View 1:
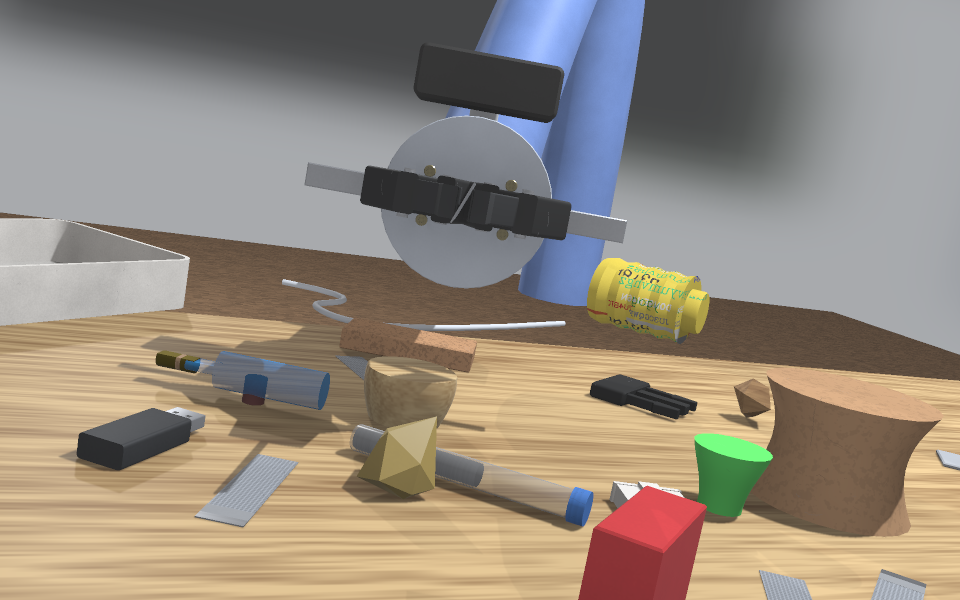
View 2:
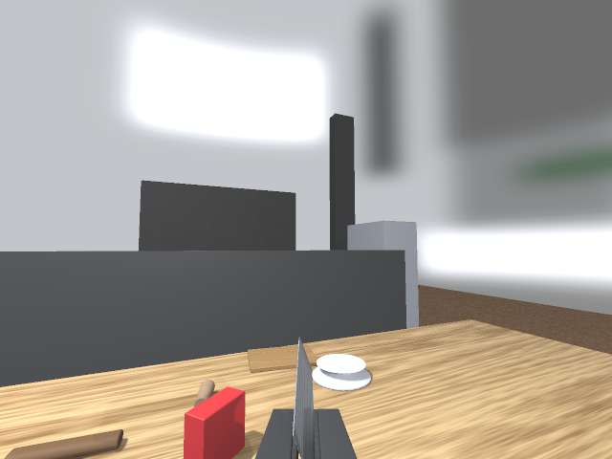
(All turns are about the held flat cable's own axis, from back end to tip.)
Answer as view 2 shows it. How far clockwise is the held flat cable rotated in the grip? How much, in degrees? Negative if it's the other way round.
-21

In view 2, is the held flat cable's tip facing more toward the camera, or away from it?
Away

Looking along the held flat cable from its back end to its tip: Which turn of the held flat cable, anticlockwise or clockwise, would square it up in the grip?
Clockwise

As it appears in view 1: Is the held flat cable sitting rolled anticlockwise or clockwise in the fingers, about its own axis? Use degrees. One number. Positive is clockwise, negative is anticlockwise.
21

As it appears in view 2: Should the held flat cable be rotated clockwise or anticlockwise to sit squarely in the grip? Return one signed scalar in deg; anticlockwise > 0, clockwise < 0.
-21
